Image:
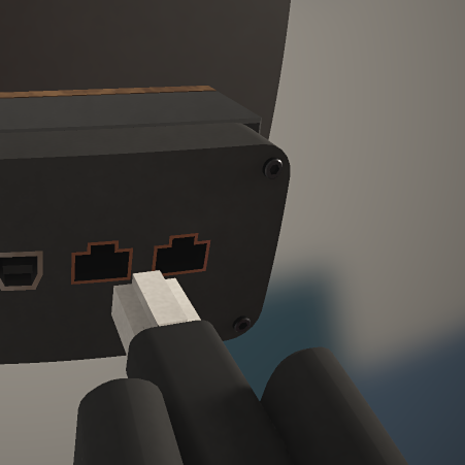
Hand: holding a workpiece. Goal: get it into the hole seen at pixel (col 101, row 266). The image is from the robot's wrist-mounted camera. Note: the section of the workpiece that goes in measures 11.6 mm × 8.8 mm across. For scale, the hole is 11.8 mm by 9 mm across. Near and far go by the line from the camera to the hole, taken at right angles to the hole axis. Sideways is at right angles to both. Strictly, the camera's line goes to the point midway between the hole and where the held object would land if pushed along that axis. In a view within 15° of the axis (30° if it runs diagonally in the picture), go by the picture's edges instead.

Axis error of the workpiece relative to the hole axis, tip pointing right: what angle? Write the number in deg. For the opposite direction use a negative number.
-2
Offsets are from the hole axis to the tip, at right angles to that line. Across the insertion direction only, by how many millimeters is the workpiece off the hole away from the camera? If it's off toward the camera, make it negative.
-3.4 mm
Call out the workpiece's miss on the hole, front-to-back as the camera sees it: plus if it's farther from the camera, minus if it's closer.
-3.4 mm
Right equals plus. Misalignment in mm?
5.6 mm
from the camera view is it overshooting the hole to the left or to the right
to the right
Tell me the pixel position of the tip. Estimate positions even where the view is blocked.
(143, 295)
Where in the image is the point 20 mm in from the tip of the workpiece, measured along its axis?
(179, 369)
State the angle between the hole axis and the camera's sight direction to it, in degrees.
35
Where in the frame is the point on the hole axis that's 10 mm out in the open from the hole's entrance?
(110, 293)
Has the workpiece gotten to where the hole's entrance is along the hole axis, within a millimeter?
no
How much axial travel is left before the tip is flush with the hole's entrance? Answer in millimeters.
18.6 mm
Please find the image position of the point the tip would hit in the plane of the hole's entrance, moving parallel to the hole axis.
(121, 245)
